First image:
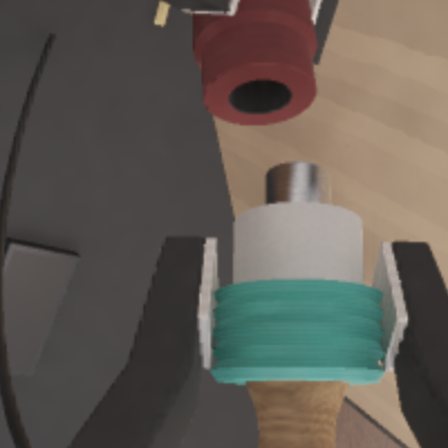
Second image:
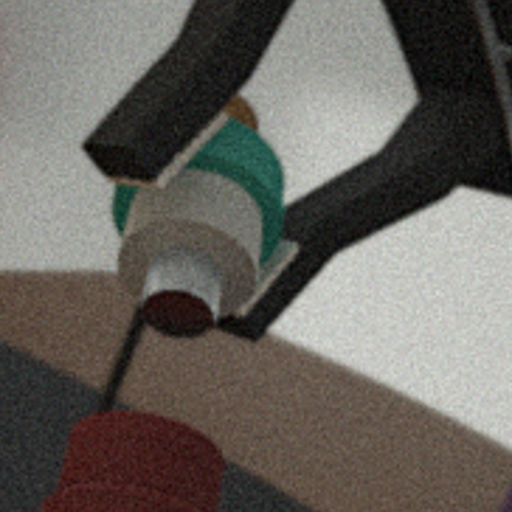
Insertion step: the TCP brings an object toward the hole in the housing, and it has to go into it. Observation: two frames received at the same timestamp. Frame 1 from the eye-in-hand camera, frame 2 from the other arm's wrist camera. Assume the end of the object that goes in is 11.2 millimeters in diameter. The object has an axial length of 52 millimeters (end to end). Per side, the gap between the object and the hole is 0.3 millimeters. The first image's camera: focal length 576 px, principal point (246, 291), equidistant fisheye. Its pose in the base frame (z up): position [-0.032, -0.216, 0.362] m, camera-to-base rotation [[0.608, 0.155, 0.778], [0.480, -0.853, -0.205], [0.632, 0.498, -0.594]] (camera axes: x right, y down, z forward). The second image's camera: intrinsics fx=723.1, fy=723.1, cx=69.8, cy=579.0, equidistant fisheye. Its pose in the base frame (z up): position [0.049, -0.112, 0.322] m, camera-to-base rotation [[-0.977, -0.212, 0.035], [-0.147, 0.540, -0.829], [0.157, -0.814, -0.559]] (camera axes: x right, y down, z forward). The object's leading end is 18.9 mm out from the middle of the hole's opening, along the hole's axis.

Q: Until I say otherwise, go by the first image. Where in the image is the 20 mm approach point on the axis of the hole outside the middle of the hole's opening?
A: (269, 192)
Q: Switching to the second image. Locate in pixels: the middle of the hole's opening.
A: (147, 448)
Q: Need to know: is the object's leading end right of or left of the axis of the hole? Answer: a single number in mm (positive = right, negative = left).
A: 0.6
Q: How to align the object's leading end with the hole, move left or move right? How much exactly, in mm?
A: Left, 0.6 mm
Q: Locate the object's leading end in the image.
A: (177, 315)
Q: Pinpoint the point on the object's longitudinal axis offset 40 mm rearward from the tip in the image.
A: (208, 157)
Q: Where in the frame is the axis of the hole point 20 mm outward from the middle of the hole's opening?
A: (170, 332)
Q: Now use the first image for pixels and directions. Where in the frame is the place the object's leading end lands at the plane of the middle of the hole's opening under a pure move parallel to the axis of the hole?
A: (286, 84)
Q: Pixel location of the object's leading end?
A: (297, 174)
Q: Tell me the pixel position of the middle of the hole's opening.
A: (260, 97)
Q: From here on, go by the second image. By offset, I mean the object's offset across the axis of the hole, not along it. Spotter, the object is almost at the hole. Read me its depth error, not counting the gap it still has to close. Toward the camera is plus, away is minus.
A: +6.4 mm
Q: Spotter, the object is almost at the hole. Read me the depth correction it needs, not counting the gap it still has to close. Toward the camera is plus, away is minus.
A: -6.4 mm
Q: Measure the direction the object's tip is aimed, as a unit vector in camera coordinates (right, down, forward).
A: [-0.23, 0.91, -0.34]
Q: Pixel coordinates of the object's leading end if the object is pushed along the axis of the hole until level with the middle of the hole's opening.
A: (155, 429)
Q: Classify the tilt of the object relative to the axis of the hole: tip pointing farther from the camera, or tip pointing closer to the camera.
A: Closer
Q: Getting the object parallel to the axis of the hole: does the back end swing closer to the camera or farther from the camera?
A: Closer
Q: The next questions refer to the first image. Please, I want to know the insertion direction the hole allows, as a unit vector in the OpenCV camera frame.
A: [-0.07, -0.97, 0.25]
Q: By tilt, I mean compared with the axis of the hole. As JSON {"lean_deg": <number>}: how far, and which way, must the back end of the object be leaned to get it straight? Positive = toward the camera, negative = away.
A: {"lean_deg": 2.4}
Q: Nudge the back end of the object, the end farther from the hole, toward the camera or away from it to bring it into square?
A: Toward the camera
